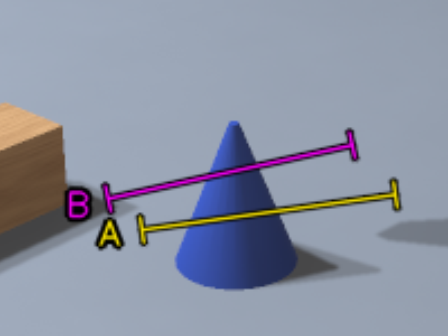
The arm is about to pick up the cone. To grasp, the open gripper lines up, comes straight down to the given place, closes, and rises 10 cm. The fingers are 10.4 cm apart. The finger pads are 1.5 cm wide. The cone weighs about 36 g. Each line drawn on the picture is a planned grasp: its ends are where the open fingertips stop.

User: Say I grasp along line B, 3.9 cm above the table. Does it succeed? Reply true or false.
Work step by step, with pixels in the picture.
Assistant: Open fingertips: (108, 198) and (352, 145)
Way in: clear.
The fingers overlap it by 2.0 cm from their tips.
Width at the pads: 1.8 cm
Once gripped, the pads press on it about 20° from head-on.
Weight: about 36 g
Center of mass: (235, 223), 0.0 cm horizontally from the middle of where it's gripped
The pads can hold that.
Answer: true
